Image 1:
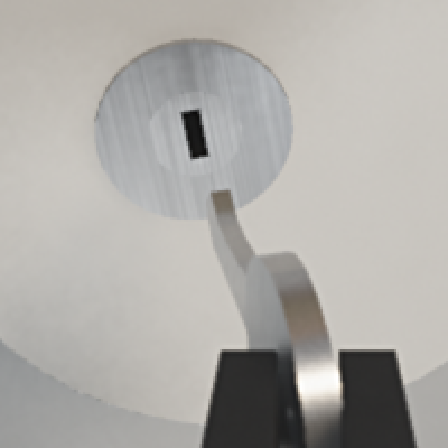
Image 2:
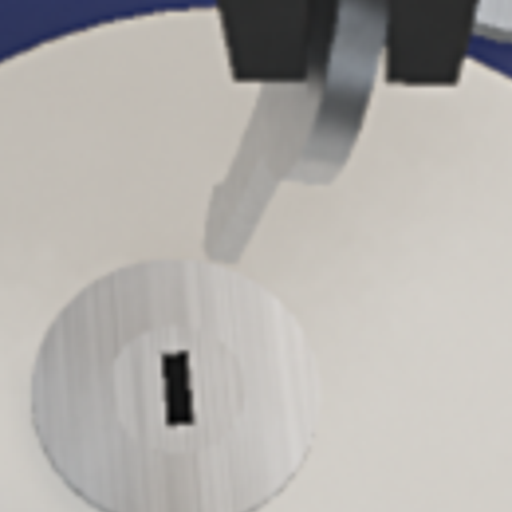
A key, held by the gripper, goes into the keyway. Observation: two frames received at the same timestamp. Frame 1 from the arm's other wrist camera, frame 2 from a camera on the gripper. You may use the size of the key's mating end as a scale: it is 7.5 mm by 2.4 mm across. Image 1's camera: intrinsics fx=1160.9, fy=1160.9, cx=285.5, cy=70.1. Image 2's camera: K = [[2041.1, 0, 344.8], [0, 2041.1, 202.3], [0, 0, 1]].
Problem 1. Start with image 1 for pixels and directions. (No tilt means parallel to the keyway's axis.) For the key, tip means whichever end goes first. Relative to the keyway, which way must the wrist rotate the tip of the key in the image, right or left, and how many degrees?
Right, 8 degrees
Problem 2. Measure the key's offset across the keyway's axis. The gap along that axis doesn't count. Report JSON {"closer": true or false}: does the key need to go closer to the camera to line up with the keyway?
{"closer": false}
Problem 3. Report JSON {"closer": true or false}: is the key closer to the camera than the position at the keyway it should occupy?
{"closer": true}
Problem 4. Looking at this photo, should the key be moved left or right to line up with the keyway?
It should be moved left.
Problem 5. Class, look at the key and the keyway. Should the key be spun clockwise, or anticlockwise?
anticlockwise
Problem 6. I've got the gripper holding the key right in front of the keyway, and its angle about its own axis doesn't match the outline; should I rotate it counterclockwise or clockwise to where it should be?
Rotate it 8° counterclockwise.
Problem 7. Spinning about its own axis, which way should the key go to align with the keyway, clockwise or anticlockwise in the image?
It should go anticlockwise.
